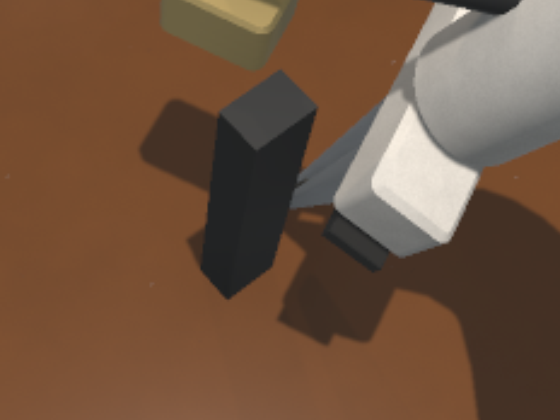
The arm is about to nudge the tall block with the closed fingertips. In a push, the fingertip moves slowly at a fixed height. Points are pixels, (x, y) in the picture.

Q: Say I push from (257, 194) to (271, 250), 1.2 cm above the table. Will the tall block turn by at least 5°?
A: Yes.
